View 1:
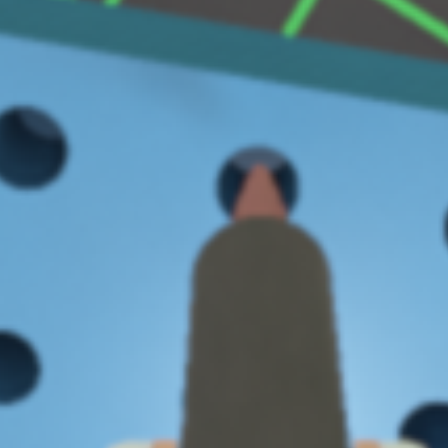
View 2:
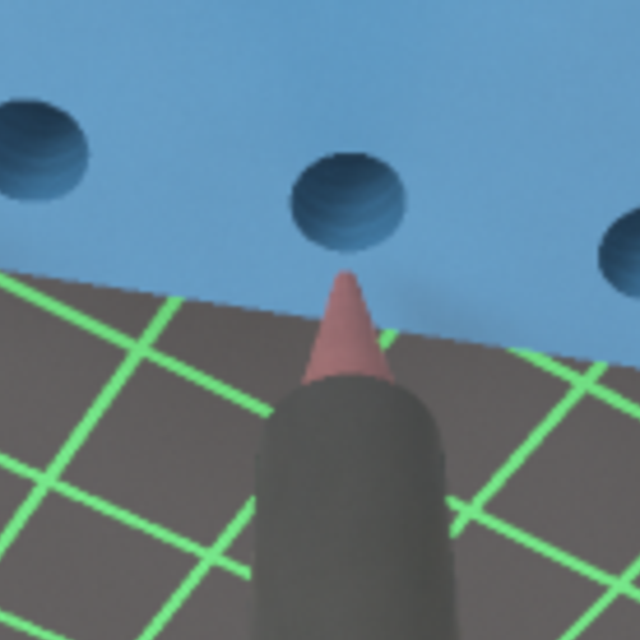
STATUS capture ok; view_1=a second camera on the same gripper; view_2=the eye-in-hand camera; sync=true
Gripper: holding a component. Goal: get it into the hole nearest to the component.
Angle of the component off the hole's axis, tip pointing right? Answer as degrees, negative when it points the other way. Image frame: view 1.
-0.6
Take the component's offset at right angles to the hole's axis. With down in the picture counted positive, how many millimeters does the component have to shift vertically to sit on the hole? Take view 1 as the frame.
3.3 mm
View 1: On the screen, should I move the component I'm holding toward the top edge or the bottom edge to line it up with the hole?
bottom
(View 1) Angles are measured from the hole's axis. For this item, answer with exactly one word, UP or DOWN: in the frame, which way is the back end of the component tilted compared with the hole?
DOWN
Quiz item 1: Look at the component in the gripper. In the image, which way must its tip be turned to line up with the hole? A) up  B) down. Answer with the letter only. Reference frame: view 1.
B
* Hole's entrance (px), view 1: x=257, y=188
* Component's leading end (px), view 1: x=259, y=172
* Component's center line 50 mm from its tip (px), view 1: x=264, y=410
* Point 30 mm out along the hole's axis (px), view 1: x=256, y=272
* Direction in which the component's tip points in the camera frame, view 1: [-0.01, -0.51, 0.86]
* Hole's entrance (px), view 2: x=348, y=203
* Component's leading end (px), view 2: x=345, y=280
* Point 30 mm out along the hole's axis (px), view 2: x=356, y=434
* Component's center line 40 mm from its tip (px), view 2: x=352, y=566
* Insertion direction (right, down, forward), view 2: [0.00, -0.67, 0.75]
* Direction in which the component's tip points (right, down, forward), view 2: [0.01, -0.57, 0.82]
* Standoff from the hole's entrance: 6.2 mm
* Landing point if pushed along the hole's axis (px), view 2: x=344, y=237
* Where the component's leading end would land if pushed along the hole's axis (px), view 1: x=259, y=158
